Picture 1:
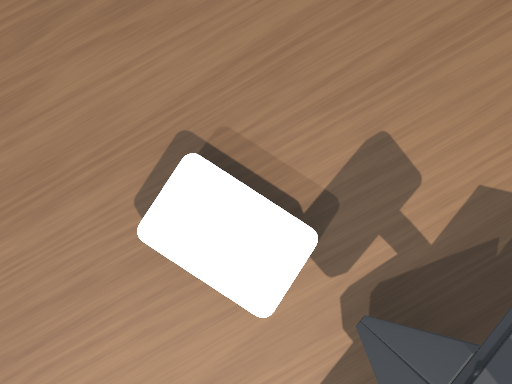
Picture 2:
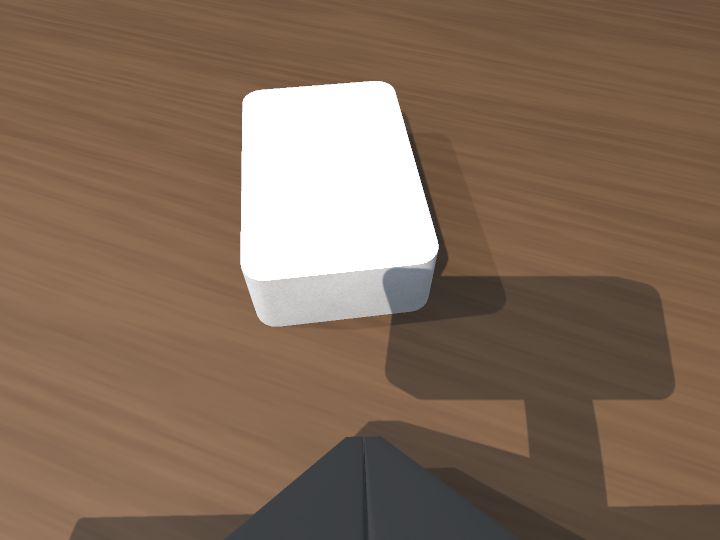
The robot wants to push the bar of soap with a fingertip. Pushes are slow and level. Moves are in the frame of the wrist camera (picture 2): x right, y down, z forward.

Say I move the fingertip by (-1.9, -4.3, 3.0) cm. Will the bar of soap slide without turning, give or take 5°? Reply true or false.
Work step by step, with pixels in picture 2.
The push goes from (363, 460) to (296, 272).
In picture 2, it goes mostly up.
The center of mass is at (330, 192).
The push's line passes left of the center of mass.
Pushing up, left of the center of mass, turns it clockwise.
Answer: false

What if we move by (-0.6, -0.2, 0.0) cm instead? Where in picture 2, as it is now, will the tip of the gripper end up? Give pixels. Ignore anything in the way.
(336, 452)
